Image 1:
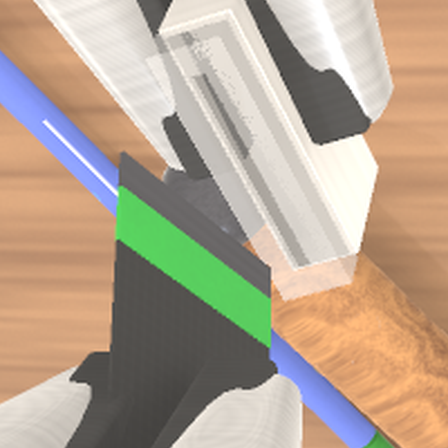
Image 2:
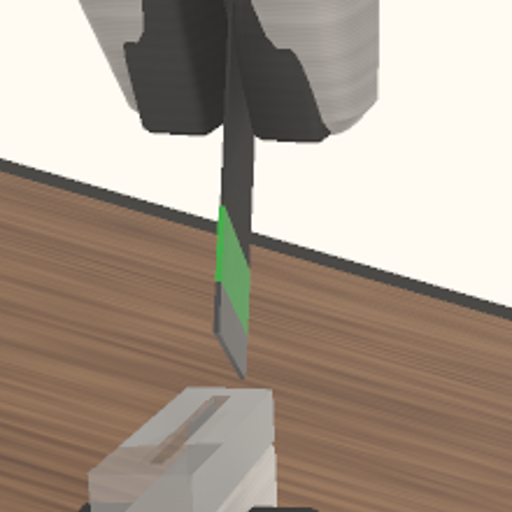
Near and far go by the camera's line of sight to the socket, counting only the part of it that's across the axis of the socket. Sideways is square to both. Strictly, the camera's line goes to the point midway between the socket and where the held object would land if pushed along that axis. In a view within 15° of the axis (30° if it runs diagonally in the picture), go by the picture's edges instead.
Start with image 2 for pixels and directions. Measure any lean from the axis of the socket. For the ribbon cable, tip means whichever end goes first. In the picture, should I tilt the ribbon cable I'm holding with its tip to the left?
No
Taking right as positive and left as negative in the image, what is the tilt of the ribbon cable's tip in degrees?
-5°
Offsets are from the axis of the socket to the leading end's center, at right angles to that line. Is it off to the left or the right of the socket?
right
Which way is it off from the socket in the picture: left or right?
Right
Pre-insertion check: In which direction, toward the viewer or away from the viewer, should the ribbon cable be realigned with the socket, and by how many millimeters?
Away from the viewer, 2.1 mm
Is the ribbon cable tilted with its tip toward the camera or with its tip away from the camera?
It's tilted 21° with its tip toward the camera.
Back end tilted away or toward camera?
away
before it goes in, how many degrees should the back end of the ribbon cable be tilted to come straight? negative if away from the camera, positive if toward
+21°
